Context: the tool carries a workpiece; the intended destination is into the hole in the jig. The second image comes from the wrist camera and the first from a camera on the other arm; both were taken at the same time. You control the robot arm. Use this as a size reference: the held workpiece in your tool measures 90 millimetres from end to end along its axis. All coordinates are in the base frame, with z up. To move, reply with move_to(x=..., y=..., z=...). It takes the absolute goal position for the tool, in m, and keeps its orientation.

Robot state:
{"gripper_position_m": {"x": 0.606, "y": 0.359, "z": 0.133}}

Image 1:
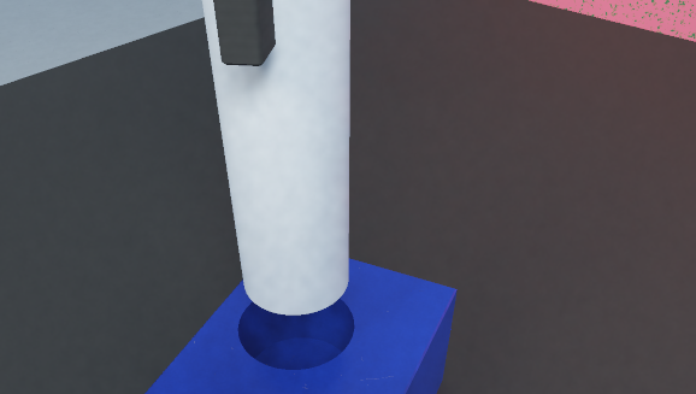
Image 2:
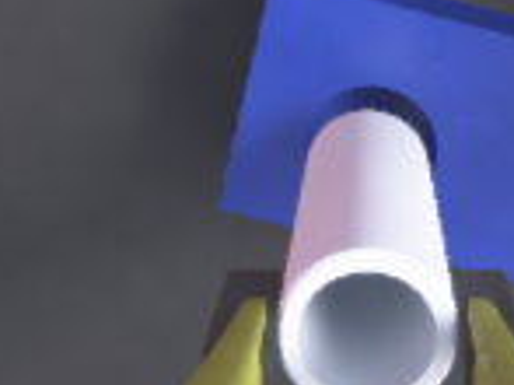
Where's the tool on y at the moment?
0.359 m
